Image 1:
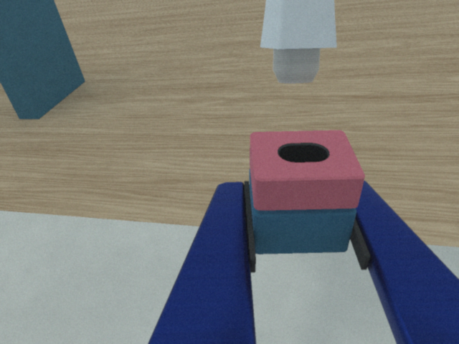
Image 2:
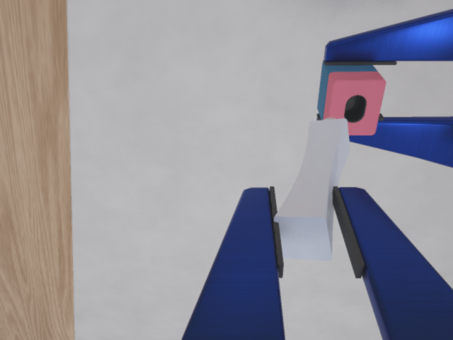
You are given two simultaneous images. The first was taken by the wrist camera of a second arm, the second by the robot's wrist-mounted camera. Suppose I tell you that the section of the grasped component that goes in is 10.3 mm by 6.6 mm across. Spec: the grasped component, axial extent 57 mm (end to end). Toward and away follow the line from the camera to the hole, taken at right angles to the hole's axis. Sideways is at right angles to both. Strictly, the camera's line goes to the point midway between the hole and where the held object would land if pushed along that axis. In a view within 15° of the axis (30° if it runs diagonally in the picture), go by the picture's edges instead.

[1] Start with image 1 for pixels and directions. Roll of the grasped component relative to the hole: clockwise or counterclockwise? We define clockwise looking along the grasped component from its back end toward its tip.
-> counterclockwise
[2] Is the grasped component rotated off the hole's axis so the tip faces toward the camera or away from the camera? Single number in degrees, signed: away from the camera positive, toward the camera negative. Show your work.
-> If it were straight, the grasped component would be seen about 66° from end-on
It's seen about 83° from end-on
Its back end leans 83 - 66 = 17° away from the camera, so its tip points toward the camera
Answer: -17
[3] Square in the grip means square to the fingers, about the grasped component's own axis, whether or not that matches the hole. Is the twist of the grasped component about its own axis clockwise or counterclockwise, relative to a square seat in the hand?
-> counterclockwise
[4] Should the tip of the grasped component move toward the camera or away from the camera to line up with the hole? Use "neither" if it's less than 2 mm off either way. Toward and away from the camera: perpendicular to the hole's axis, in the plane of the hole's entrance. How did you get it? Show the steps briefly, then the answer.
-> Image 1: tip at x=295, y=81, hole at x=303, y=152
Image 2: tip at x=332, y=127, hole at x=355, y=109
Let g be the gap along the axis, d the offset away from image 1's camera, and s the offset to the right in image 1
s ≈ -3.2 mm
In image 1 it looks 15.3 mm out along the axis: 0.83 g + 0.56 d + 0.01 s = 15.3
In image 2 it looks 1.8 mm out along the axis: 0.5 g - 0.61 d - 0.61 s = 1.8
Solving: g = 11.8 mm, d = 9.9 mm
Answer: toward
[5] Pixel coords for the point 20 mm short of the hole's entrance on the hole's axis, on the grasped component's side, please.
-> x=313, y=64
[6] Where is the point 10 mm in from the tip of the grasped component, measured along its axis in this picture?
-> x=297, y=34
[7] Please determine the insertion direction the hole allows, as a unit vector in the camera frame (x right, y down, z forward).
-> [0.02, 0.80, 0.60]
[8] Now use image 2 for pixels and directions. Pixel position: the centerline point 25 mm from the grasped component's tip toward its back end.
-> x=322, y=165
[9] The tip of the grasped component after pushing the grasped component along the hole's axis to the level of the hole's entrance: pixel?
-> x=326, y=112
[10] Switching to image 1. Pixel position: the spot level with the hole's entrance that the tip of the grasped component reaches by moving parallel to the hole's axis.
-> x=291, y=127
